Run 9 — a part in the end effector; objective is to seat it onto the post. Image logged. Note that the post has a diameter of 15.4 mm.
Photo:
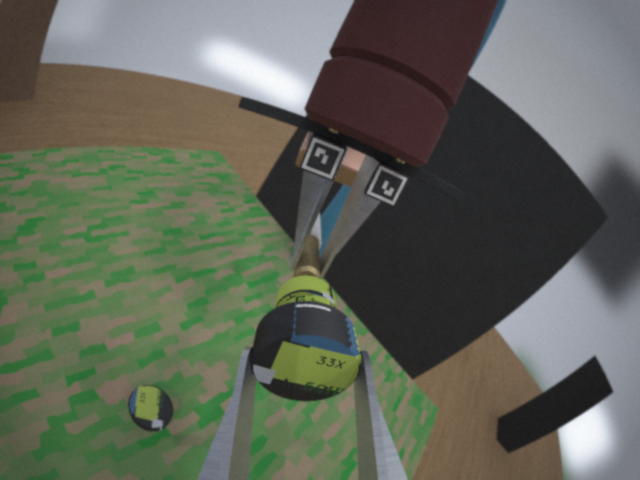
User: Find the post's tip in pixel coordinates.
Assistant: [306, 279]
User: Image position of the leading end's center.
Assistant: [305, 300]
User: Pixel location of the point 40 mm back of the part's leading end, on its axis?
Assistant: [305, 366]
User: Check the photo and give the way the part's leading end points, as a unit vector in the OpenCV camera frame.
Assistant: [-0.06, -0.39, 0.92]
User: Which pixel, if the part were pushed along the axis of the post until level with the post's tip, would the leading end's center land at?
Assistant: [307, 270]
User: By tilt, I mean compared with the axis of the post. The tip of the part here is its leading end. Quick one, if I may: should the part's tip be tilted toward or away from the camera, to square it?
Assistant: Toward
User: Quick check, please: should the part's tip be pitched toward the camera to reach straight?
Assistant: Yes
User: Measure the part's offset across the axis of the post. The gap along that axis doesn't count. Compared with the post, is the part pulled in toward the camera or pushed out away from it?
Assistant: Pulled in
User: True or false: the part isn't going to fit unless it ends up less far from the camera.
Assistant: False
